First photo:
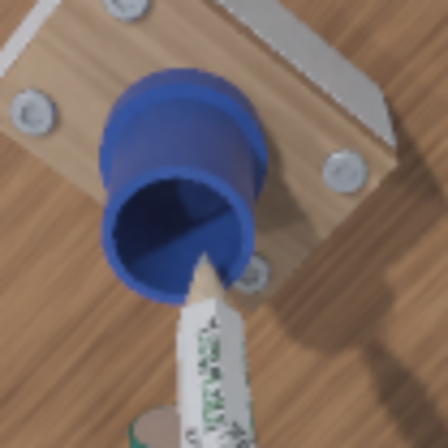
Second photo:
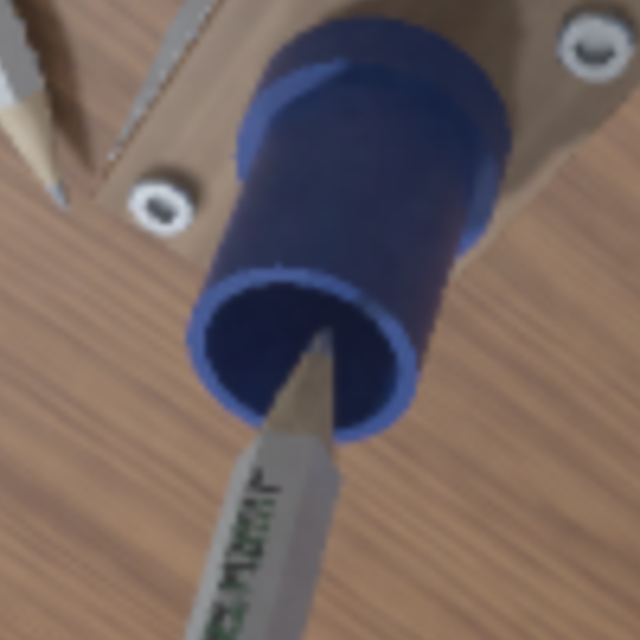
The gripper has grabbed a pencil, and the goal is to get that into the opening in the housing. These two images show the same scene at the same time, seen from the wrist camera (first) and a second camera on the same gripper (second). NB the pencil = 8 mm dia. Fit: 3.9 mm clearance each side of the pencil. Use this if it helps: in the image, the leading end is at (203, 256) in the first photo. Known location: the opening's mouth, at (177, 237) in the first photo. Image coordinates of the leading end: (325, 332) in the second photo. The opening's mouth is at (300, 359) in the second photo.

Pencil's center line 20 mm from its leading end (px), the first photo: (210, 348)
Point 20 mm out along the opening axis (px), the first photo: (172, 316)
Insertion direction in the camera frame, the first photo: [-0.01, -0.57, 0.82]
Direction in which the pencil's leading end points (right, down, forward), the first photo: [-0.07, -0.62, 0.78]
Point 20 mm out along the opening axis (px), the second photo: (236, 545)
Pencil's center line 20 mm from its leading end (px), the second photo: (277, 510)
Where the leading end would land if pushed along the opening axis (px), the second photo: (325, 330)
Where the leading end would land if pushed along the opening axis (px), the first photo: (203, 256)

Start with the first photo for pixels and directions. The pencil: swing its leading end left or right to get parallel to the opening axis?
Right

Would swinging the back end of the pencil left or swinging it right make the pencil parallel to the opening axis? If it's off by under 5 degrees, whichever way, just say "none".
none

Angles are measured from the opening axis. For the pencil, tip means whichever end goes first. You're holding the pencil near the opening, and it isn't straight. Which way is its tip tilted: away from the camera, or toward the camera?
toward

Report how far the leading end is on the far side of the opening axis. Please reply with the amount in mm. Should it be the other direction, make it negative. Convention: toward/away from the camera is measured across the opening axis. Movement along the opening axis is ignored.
2.3

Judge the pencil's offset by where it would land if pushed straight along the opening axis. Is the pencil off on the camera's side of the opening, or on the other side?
the other side

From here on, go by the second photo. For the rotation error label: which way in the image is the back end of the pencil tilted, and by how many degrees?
Right, 3°

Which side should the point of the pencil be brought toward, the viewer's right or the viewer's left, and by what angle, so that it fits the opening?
The viewer's right, 3°

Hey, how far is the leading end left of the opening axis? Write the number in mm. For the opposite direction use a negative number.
-1.1
